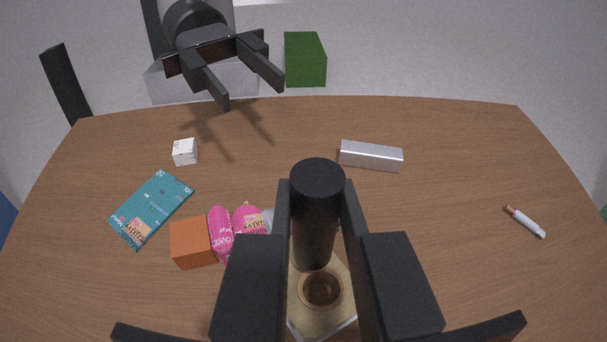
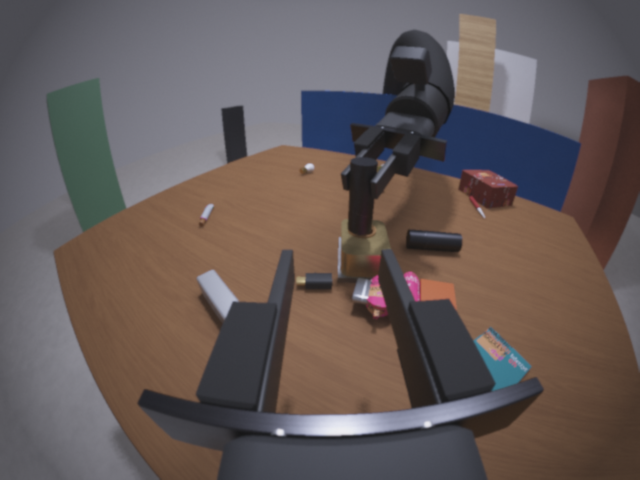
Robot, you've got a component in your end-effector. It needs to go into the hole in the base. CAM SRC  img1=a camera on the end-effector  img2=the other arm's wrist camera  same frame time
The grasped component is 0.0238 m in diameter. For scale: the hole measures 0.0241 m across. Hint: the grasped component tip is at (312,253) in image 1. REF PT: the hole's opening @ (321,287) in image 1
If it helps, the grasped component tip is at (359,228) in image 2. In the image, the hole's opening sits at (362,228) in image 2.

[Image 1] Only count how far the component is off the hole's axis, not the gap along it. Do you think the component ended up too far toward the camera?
No
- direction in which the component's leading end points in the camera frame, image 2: [0.01, 0.82, 0.57]
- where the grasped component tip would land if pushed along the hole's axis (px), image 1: (311,260)
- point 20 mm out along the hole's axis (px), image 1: (324,276)
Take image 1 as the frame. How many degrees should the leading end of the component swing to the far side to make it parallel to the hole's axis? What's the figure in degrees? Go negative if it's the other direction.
2
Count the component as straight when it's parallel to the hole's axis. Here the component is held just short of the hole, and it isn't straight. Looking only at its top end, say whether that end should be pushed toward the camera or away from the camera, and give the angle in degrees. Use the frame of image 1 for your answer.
Toward the camera, 2°
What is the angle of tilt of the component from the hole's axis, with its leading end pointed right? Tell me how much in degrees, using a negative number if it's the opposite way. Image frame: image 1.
1
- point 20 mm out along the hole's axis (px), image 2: (363,211)
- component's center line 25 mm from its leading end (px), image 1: (313,231)
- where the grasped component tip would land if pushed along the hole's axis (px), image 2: (358,238)
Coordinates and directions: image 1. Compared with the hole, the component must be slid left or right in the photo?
Right
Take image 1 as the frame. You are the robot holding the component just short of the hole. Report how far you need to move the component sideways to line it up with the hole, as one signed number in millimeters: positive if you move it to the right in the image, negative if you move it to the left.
+9.2 mm
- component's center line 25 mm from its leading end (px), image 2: (361,205)
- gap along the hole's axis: 11.8 mm
